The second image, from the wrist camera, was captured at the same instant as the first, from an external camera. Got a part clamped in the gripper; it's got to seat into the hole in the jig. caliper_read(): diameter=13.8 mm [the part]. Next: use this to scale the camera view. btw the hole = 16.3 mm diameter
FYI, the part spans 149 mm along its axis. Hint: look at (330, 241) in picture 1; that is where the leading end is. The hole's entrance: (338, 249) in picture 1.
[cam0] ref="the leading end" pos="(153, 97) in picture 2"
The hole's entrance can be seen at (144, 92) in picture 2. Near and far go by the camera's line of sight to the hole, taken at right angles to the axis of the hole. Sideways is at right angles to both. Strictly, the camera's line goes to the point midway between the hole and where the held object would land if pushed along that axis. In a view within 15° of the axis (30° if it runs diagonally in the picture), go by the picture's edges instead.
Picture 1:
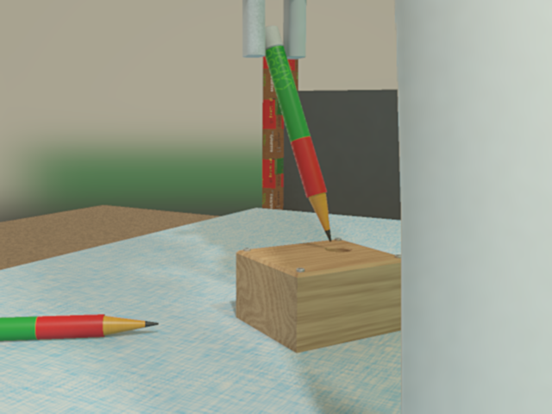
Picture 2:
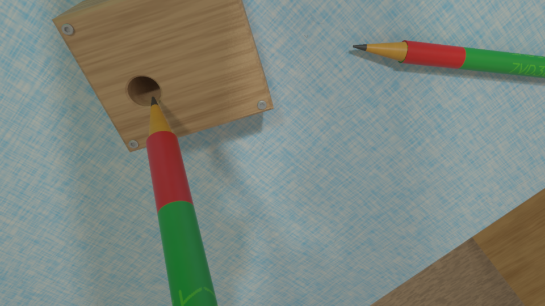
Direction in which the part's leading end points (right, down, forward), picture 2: [-0.32, -0.72, 0.62]
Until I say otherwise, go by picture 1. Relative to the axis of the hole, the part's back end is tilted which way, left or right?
Left
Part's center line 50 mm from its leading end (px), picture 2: (168, 172)
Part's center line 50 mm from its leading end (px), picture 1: (309, 169)
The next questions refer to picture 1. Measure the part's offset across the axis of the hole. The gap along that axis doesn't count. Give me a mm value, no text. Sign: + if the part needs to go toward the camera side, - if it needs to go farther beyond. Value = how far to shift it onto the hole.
-1.0
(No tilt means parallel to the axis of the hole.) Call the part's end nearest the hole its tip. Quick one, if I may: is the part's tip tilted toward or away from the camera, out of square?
Toward
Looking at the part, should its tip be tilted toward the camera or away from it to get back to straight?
away
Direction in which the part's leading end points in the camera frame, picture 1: [0.28, 0.96, -0.07]
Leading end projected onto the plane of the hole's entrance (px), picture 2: (154, 93)
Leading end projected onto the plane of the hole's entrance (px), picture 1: (330, 249)
